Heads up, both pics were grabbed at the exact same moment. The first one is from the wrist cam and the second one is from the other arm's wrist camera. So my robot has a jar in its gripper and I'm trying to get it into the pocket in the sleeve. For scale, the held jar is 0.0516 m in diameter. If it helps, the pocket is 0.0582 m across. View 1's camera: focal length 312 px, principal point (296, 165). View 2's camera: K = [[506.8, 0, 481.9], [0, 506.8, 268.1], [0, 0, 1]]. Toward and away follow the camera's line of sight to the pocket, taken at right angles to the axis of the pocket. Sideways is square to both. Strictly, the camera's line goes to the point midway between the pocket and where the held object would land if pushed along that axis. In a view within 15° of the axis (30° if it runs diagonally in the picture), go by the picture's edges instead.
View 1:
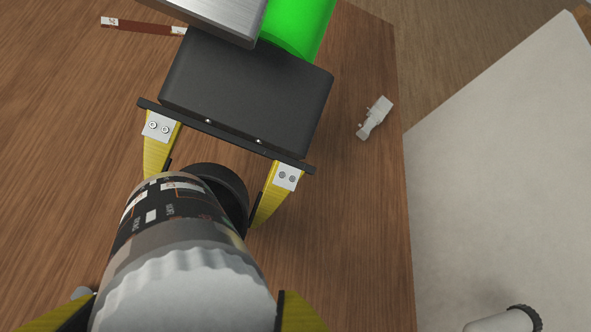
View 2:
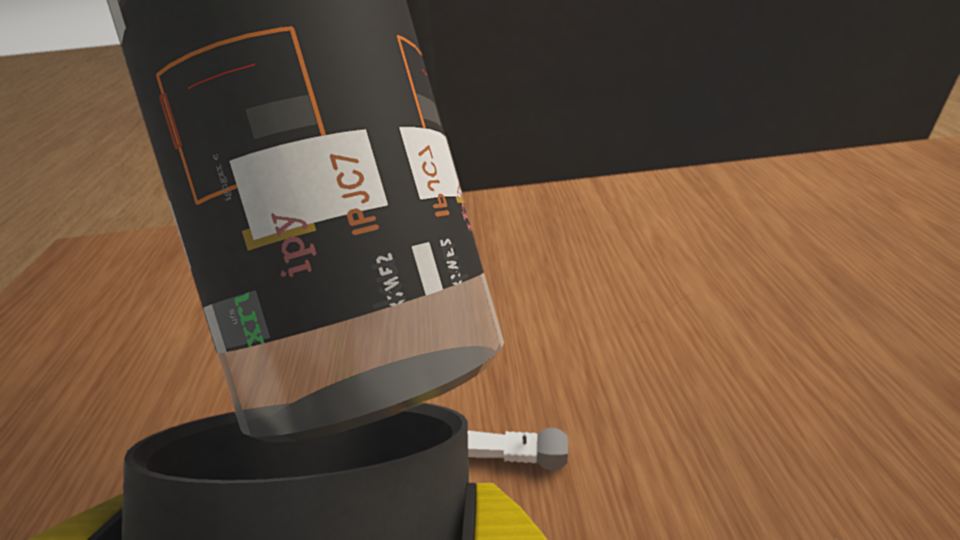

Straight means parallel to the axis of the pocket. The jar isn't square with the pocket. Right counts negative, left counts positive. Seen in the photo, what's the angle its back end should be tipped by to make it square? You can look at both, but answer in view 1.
13°
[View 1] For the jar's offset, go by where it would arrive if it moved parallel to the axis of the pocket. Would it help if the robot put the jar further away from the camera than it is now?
Yes
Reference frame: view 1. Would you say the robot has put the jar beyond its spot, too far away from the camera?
No
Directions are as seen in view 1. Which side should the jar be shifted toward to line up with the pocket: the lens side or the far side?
the far side
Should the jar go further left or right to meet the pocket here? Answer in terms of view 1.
right
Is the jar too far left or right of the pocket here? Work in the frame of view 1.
left
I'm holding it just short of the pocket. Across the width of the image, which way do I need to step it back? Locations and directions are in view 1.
To the right.
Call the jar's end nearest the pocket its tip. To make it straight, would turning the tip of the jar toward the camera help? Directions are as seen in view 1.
Yes
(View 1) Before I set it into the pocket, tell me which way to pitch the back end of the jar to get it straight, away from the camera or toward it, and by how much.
Away from the camera by 9°
